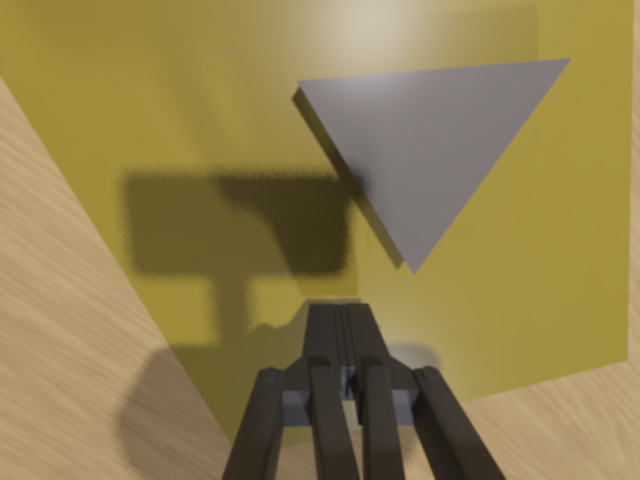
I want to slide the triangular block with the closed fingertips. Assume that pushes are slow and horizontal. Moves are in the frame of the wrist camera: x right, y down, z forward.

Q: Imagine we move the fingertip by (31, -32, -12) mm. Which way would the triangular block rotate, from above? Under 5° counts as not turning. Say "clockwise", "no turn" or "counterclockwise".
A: counterclockwise

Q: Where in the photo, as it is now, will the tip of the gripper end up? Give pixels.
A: (423, 238)
